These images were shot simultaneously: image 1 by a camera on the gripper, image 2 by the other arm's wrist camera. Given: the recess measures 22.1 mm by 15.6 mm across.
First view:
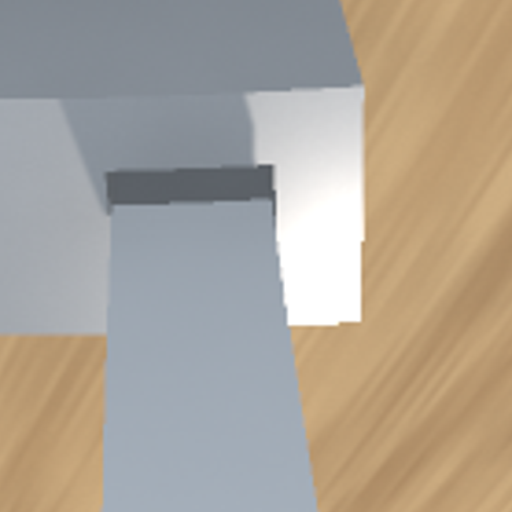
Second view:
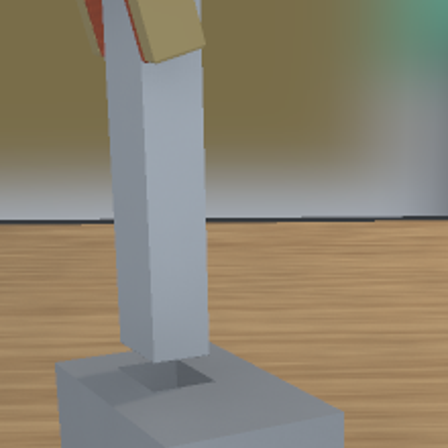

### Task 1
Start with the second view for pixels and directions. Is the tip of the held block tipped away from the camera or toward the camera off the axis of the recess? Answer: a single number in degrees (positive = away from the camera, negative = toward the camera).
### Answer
-0.2

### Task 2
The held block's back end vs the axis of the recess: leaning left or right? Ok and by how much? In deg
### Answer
0.2° right

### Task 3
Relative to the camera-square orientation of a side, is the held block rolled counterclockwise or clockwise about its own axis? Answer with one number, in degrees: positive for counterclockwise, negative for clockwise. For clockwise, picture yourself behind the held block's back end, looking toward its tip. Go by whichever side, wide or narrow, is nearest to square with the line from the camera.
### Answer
23.2

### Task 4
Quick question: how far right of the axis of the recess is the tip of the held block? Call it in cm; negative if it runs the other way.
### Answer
0.00

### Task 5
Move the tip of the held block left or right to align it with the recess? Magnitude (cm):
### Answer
0.00 cm
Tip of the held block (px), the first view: x=194, y=242
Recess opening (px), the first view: x=192, y=214
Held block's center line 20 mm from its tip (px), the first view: x=199, y=345
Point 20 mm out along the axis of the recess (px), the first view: x=197, y=311
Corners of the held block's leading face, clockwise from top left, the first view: x=111, y=204, x=271, y=197, x=273, y=277, x=120, y=283
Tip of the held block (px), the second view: x=164, y=349
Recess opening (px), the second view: x=165, y=374
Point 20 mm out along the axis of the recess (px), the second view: x=161, y=290
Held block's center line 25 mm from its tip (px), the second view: x=159, y=242
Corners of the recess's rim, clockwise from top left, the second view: x=116, y=367, x=175, y=358, x=215, y=381, x=153, y=392
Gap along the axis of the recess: 0.61 cm
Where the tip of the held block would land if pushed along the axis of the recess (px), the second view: x=165, y=374
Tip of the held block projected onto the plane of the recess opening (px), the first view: x=193, y=214

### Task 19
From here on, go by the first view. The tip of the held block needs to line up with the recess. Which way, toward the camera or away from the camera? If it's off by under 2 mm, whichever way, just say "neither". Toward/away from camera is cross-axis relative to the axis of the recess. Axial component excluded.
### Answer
neither

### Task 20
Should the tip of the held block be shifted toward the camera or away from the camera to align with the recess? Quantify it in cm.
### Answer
0.00 cm
